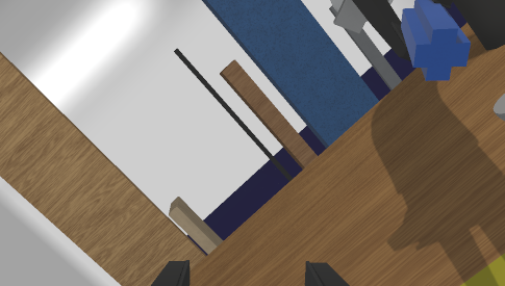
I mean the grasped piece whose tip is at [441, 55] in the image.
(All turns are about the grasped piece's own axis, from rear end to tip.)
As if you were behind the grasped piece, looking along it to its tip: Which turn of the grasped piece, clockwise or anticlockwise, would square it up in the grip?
Anticlockwise
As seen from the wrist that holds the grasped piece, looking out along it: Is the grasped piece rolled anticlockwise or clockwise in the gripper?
Clockwise
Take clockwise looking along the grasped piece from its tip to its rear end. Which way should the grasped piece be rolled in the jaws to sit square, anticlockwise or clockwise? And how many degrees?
25.4 degrees clockwise
